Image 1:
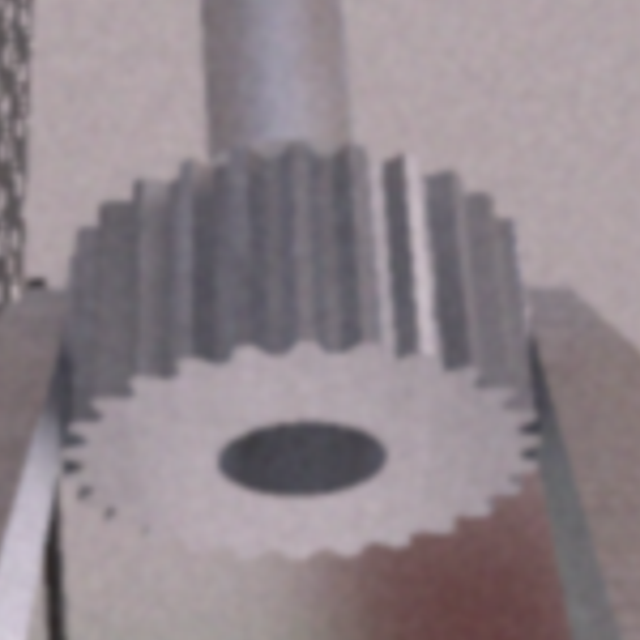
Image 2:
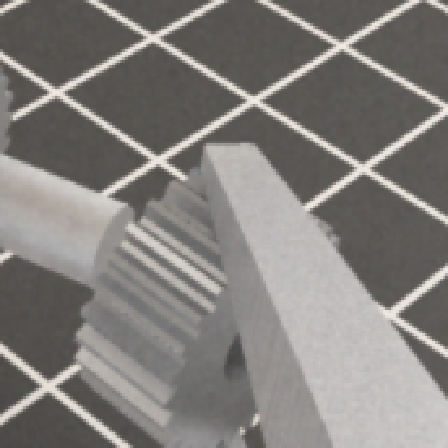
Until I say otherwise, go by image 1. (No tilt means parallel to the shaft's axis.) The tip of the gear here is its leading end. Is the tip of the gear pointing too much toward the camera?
No
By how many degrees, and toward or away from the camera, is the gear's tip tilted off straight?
15.5 degrees, away from the camera.
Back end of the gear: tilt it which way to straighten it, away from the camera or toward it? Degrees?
Away from the camera, 15.5°
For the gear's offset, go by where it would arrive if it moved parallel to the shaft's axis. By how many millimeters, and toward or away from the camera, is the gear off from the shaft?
1.5 mm toward the camera.
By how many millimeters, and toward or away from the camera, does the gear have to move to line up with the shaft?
1.5 mm away from the camera.
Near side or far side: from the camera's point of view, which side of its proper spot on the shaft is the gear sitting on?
Near side
